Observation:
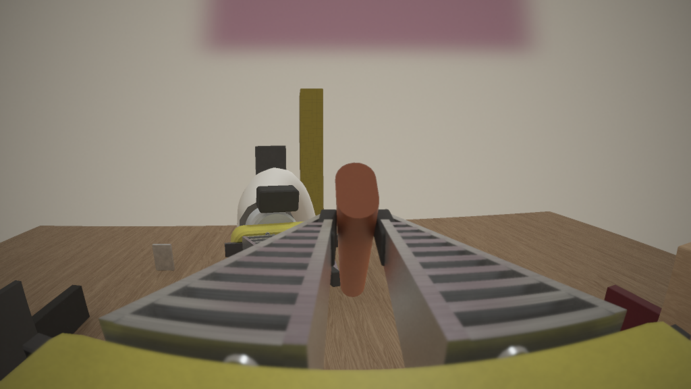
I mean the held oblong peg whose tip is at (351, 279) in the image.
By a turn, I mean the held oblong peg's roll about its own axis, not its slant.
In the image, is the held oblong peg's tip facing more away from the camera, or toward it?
away
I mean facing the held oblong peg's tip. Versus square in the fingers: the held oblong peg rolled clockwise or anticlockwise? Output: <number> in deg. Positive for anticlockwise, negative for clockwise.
-5
